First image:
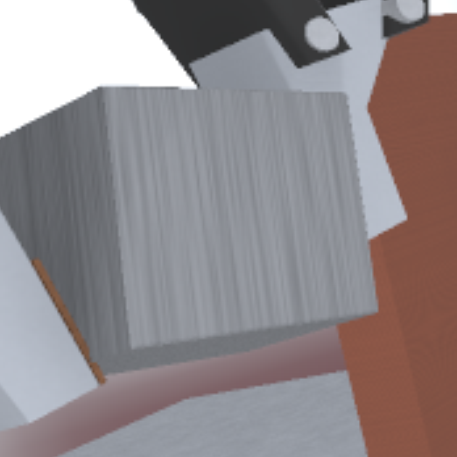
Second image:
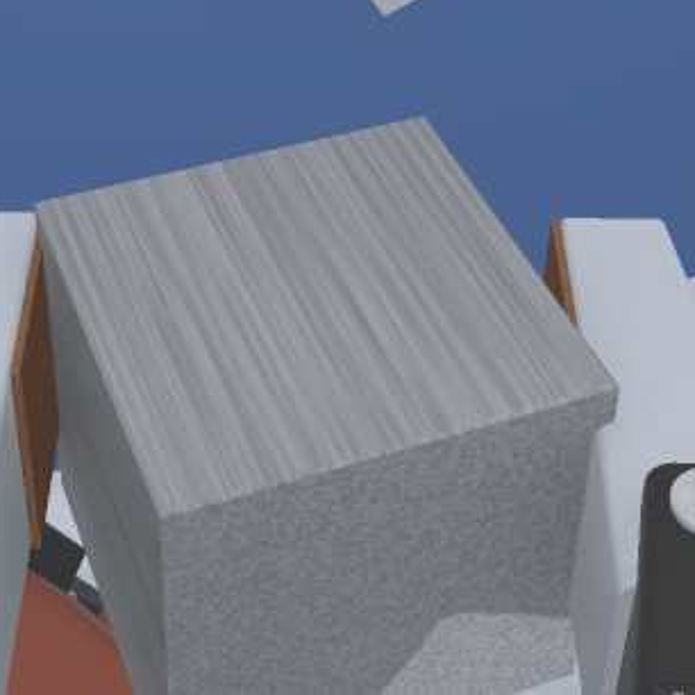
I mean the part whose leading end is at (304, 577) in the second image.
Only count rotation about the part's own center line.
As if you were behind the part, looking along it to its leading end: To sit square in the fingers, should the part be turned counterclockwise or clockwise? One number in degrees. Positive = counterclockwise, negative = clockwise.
-21

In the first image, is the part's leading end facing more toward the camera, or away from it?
toward

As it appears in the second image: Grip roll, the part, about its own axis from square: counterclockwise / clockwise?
counterclockwise

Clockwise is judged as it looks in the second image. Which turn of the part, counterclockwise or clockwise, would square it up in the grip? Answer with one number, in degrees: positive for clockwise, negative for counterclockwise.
21
